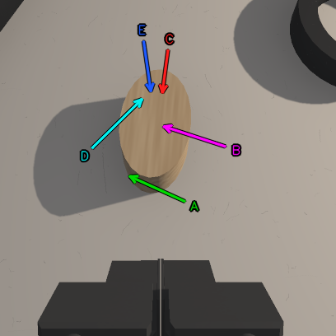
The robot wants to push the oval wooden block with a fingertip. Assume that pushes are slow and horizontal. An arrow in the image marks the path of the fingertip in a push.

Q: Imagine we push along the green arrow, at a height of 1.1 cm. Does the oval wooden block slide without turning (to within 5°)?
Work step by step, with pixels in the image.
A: The push goes from (184, 201) to (130, 176).
In the image, it goes mostly left.
The center of mass is at (155, 130).
The push's line passes below the center of mass.
Pushing left, below the center of mass, turns it clockwise.
Answer: No
